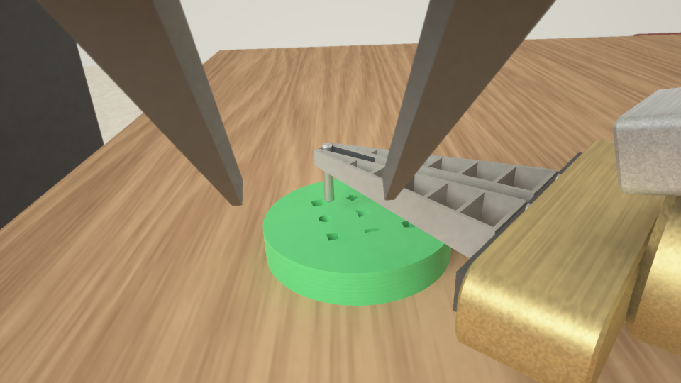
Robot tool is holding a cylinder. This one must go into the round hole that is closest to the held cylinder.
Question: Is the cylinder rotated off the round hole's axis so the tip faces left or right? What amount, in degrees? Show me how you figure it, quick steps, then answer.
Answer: Tip at (329, 200)
30 mm back along its center line: (327, 153)
If it were straight, that would be at (327, 153)
The difference has a component of 0.0 px right
At about 1.77 px/mm, that's 0.0 / 1.77 = 0.0 mm
Its top leans asin(0.0 / 30) = 0° that way
Final answer: 0 degrees
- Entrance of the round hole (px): (325, 218)
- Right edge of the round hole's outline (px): (332, 218)
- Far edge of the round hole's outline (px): (325, 215)
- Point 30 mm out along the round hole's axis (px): (322, 173)
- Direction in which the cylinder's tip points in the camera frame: [0.03, 0.90, 0.44]
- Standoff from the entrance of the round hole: 11.9 mm
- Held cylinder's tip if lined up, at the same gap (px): (324, 201)
